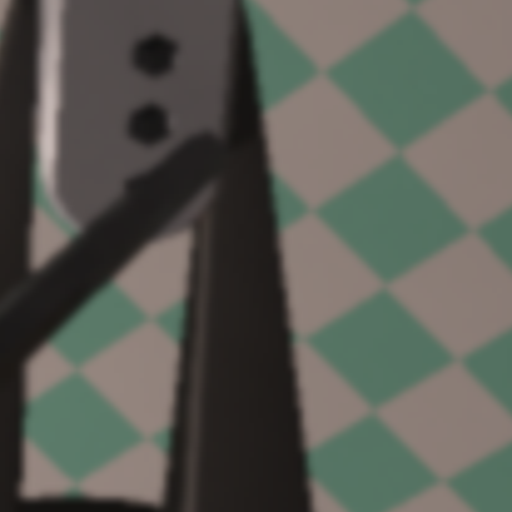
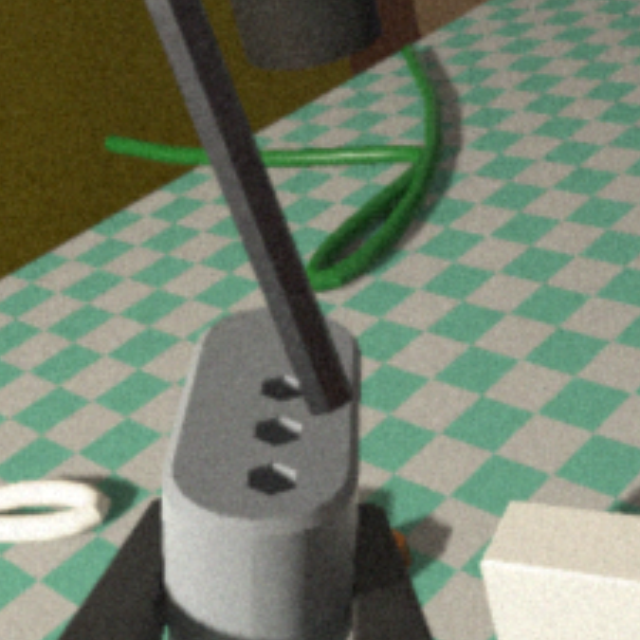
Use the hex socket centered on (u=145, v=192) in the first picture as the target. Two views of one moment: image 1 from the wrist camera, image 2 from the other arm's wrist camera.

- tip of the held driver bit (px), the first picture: [207, 152]
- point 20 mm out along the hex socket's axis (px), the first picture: [167, 341]
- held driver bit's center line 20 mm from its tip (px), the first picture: [127, 226]
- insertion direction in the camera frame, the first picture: [-0.08, -0.45, 0.89]
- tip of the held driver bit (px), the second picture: [333, 405]
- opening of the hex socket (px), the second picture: [271, 478]
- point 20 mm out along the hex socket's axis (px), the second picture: [274, 230]
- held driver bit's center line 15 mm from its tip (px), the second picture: [261, 223]
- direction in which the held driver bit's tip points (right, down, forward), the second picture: [0.33, 0.91, 0.23]
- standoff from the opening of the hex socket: 0.30 cm
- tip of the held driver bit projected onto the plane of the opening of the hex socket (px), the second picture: [331, 437]
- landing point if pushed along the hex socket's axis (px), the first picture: [203, 132]
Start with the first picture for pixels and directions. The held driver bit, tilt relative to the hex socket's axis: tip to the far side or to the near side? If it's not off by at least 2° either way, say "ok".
far side
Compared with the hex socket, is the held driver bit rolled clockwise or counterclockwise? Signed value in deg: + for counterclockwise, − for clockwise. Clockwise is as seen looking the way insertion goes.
0
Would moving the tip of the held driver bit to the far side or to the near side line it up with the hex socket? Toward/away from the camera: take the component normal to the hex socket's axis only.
far side
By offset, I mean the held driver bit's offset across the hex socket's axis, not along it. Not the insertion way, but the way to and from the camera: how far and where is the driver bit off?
4.4 mm too close to the camera
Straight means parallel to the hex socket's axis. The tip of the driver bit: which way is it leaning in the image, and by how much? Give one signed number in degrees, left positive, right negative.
-19°
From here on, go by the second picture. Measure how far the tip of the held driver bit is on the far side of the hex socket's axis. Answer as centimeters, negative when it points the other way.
0.53
